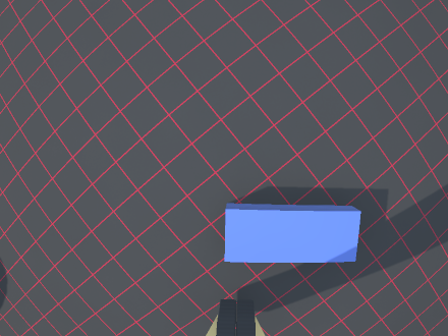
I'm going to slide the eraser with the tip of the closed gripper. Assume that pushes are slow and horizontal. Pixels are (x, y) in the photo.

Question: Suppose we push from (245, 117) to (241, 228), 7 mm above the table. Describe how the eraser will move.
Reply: It slides, and turns counterclockwise by about 25° (seen from above).
